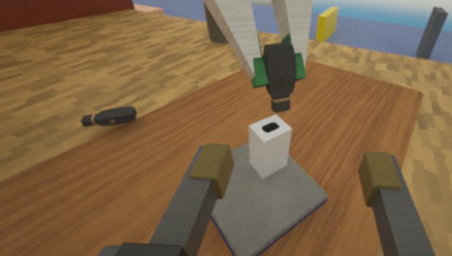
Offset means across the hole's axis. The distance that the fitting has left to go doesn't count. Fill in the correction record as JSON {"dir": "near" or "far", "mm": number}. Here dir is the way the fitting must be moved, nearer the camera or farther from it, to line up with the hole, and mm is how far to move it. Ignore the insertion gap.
{"dir": "near", "mm": 3}

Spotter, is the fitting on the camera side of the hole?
No

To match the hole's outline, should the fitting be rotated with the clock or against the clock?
against

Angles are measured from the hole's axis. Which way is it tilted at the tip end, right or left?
right

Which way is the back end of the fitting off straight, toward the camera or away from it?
Away from the camera, by 7°.

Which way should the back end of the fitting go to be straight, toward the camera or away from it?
Toward the camera, by 7°.

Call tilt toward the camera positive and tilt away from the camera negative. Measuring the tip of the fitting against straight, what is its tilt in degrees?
+7°

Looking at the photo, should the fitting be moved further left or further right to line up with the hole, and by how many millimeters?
Further left, 6 mm

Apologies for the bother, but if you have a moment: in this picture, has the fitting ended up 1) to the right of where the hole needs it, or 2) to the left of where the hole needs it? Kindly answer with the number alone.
1
